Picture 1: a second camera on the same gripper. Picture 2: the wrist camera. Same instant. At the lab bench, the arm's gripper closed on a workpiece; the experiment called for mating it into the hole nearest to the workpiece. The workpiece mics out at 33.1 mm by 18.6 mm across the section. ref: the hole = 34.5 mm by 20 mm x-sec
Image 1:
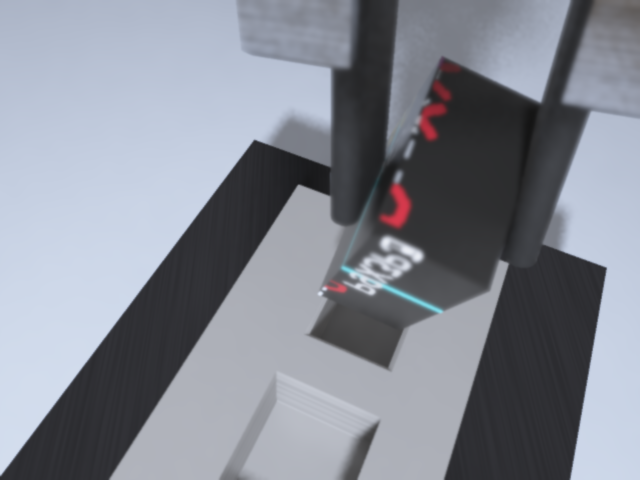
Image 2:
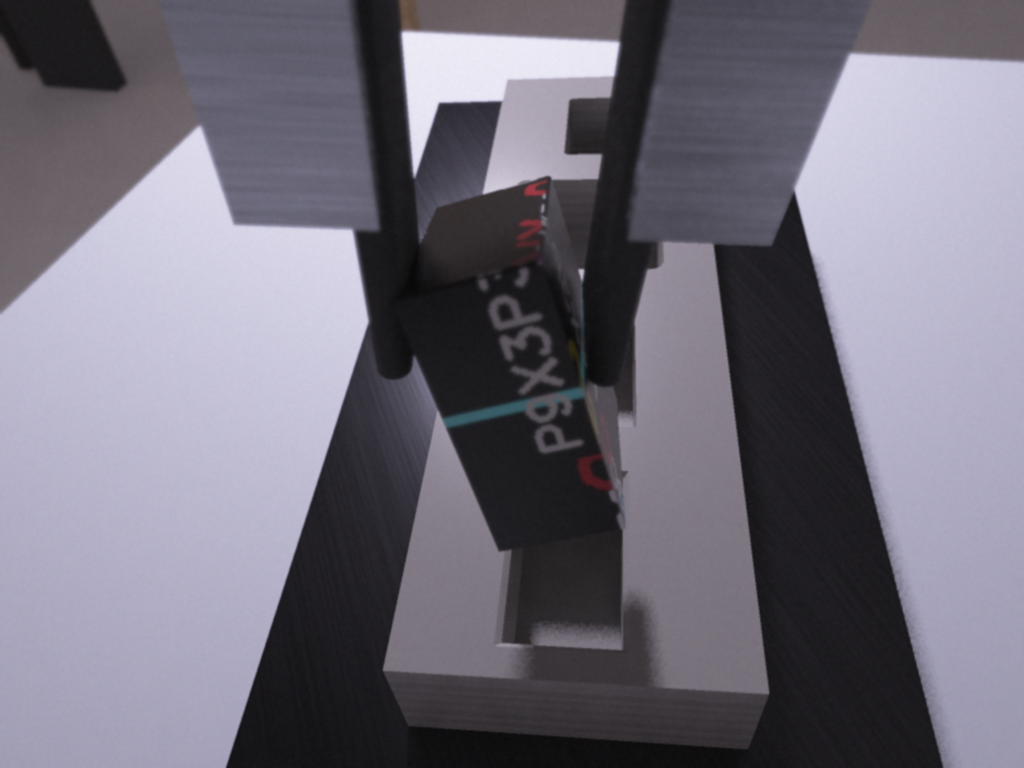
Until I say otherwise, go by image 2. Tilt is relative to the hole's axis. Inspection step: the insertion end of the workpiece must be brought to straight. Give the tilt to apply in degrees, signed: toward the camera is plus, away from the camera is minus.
-16°
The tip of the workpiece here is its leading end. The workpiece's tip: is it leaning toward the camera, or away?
toward
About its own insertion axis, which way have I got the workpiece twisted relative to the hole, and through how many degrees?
Counterclockwise, through 4 degrees.
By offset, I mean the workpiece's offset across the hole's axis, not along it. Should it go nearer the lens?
Yes
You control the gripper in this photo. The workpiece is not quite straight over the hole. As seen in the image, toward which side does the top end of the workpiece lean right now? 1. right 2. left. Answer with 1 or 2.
2
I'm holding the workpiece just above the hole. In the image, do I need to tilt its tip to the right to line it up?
No
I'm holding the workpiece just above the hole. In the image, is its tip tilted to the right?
Yes
